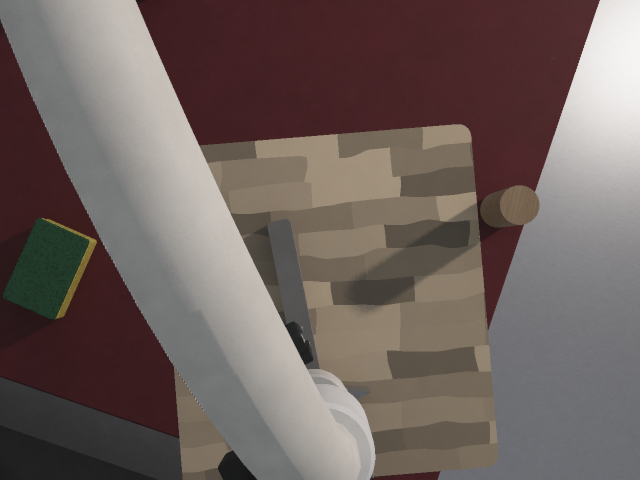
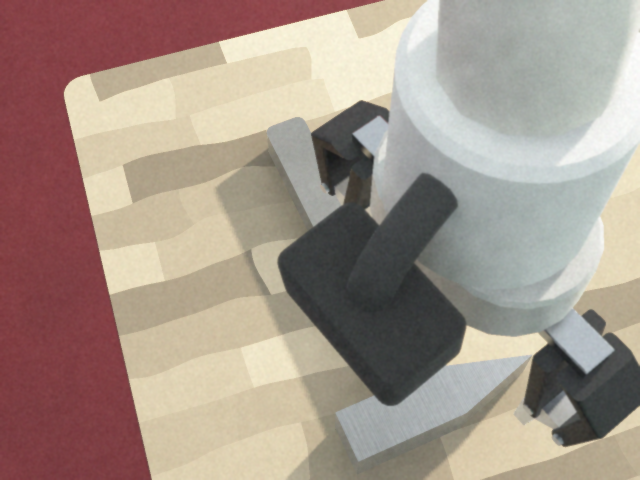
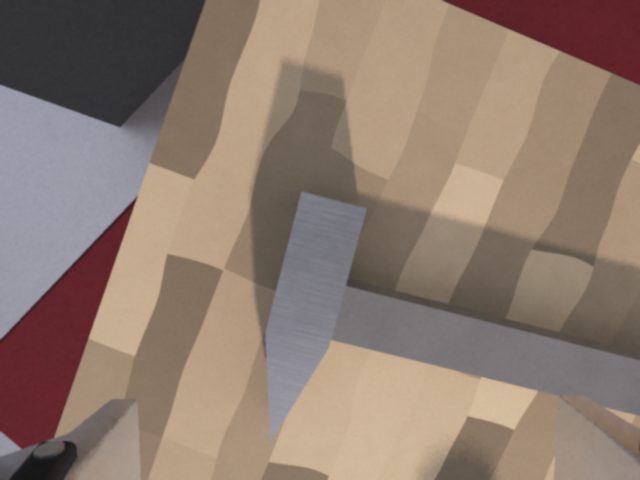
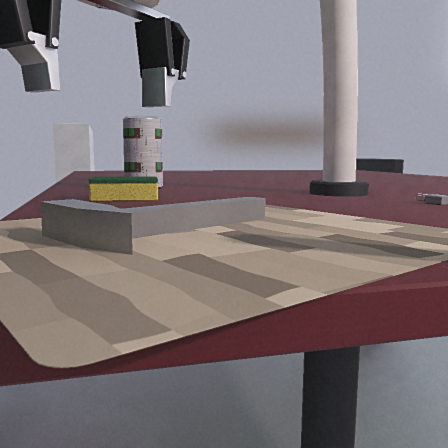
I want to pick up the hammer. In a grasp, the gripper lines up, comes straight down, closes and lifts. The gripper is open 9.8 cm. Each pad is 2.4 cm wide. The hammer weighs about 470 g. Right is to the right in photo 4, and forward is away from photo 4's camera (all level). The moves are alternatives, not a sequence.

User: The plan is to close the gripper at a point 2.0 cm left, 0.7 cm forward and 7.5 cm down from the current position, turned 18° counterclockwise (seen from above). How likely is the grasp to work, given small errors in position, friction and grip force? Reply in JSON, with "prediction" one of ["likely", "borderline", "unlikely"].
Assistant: {"prediction": "likely"}

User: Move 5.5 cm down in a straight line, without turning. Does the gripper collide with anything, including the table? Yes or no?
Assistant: No

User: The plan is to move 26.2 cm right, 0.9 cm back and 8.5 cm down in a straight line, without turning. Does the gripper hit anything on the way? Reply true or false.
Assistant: true
